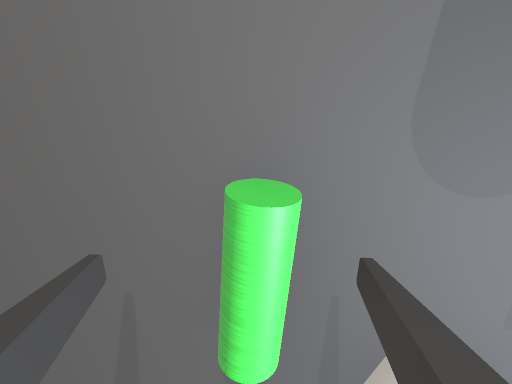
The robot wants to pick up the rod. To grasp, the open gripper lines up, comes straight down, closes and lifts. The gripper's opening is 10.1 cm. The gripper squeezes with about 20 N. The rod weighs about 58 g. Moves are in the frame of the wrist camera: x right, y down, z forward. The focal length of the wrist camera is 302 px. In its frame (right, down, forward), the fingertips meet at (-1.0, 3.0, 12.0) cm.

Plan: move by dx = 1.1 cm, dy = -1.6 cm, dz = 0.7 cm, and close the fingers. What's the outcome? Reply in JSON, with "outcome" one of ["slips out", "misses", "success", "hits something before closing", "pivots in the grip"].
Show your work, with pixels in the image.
Open fingertips: (139, 223) and (378, 226)
Their height above the table: 1.3 cm
Way in: clear.
The fingers overlap it by 1.8 cm from their tips.
Width at the pads: 3.1 cm
Once gripped, the pads press on it head-on.
Weight: about 58 g
Center of mass: (254, 283), 2.8 cm horizontally from the middle of where it's gripped
The pads can hold that.
Answer: {"outcome": "success"}

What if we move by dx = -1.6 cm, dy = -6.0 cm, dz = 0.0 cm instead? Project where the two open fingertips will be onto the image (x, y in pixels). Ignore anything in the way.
(64, 115) and (318, 117)

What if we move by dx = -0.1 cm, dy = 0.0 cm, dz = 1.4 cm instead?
(117, 258) and (345, 261)

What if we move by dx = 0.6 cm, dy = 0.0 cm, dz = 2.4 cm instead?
(141, 254) and (353, 256)

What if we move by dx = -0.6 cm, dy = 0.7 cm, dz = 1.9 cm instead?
(110, 272) and (330, 274)
